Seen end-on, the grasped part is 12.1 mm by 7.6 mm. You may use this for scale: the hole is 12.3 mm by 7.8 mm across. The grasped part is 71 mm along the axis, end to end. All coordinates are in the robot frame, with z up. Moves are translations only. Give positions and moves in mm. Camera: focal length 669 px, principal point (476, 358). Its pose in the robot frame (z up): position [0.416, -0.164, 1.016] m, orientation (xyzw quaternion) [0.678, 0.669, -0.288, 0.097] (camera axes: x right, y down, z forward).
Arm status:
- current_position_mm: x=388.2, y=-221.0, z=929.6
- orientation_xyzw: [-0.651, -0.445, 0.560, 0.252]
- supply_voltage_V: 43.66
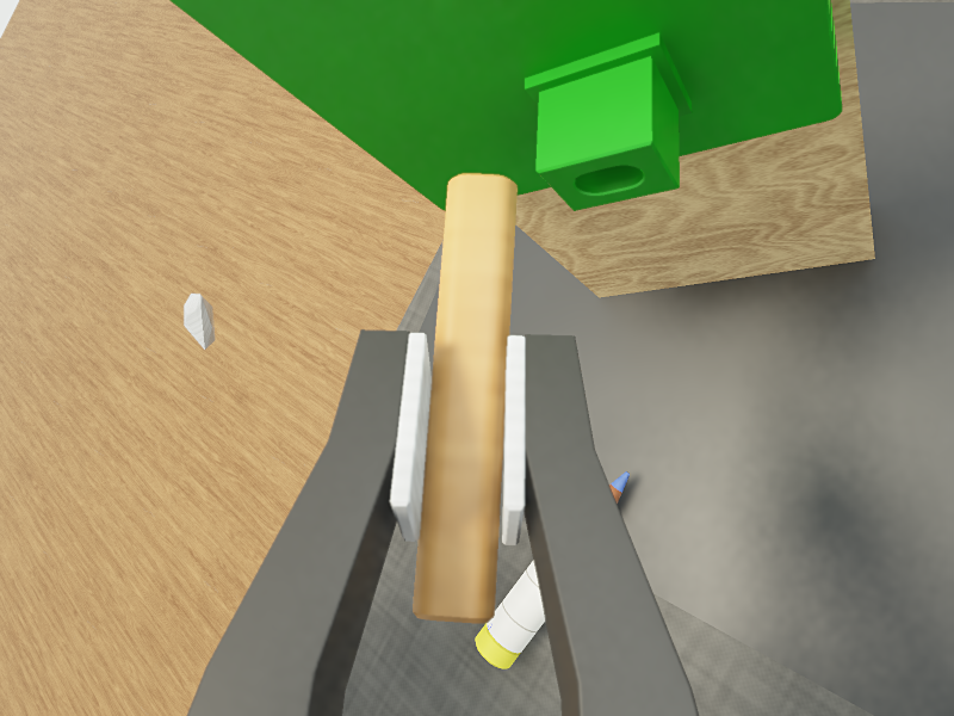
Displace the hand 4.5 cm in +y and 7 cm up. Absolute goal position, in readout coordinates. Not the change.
x=388.2, y=-176.0, z=999.6
